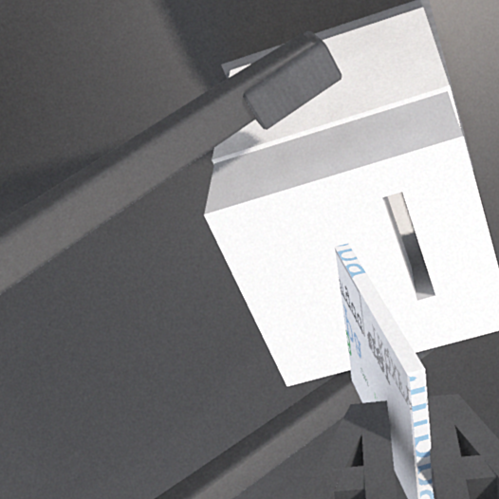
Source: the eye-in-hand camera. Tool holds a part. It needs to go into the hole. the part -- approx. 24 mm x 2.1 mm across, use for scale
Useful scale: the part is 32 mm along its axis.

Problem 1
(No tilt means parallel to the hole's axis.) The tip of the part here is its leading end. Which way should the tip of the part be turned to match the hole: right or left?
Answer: Right
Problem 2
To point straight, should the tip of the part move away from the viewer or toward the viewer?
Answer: toward
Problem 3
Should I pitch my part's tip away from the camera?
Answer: No.
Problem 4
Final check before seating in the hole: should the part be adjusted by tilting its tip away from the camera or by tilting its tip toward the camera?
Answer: It should be adjusted by tilting its tip 3° toward the camera.
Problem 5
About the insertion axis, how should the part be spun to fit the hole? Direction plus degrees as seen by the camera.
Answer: CCW 12°
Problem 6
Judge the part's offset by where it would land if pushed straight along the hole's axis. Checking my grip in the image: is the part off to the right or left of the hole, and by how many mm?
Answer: Left, 11.5 mm
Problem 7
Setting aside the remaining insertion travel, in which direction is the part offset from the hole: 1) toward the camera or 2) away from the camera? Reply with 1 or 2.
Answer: 1
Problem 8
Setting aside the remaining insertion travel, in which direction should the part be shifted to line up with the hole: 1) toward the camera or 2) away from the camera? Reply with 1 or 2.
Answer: 2
